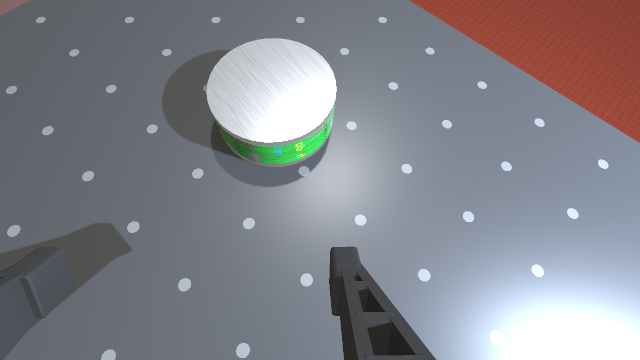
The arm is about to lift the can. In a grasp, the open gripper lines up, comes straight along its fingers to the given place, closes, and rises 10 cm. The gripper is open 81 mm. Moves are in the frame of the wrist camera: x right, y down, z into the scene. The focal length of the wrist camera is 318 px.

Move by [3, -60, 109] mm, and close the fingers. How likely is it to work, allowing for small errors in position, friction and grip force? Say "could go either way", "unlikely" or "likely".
could go either way

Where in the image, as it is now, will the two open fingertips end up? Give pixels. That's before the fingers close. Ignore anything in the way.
[205, 130] and [328, 131]
